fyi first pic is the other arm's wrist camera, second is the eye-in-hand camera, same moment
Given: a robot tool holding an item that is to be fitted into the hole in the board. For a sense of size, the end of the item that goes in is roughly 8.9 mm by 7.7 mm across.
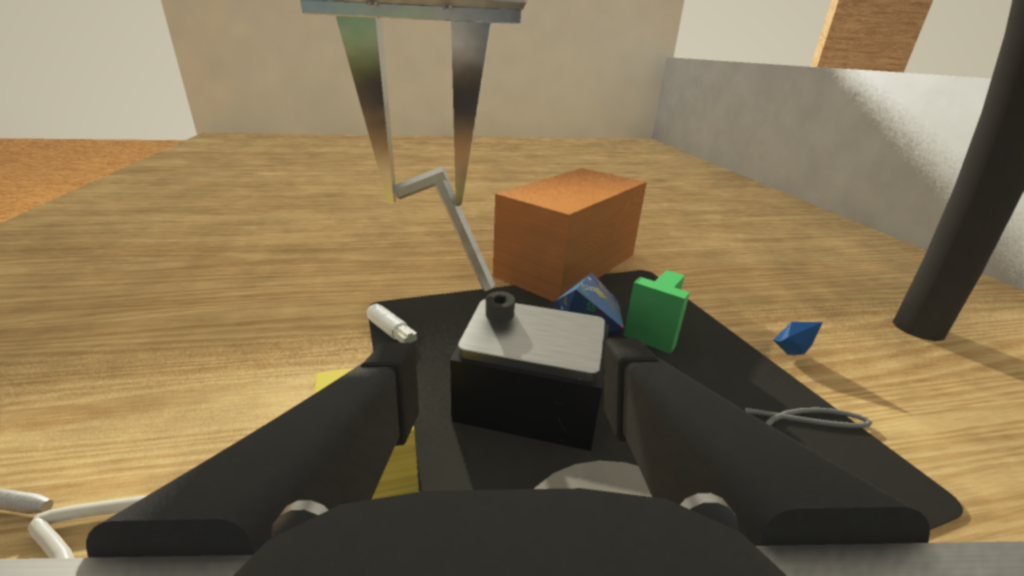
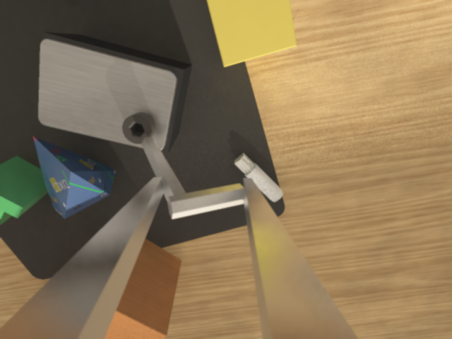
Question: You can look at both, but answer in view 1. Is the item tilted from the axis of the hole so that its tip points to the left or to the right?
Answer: Right
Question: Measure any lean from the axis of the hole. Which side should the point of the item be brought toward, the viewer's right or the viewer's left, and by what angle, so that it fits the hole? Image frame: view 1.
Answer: The viewer's left, 22°
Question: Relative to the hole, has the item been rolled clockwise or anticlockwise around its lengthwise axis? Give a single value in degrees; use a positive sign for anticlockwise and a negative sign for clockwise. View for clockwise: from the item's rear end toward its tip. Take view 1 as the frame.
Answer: +14
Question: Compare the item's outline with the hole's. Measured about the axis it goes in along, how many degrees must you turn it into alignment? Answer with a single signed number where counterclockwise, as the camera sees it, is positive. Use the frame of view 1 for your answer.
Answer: -14 degrees
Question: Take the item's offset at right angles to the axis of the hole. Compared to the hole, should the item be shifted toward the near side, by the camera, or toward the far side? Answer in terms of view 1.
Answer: Toward the near side, 7.6 mm.
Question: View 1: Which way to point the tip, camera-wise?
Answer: Away from the camera.
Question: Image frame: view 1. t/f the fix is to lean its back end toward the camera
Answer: true
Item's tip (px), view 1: (489, 287)
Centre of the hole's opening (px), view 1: (500, 299)
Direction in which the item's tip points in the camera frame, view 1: [0.36, 0.83, 0.42]
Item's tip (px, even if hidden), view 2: (148, 142)
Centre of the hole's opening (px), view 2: (137, 129)
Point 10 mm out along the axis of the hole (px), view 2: (132, 133)
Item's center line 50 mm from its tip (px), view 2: (166, 176)
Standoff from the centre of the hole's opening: 3.7 mm
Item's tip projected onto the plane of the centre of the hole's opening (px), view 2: (149, 141)
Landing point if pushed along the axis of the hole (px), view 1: (489, 292)
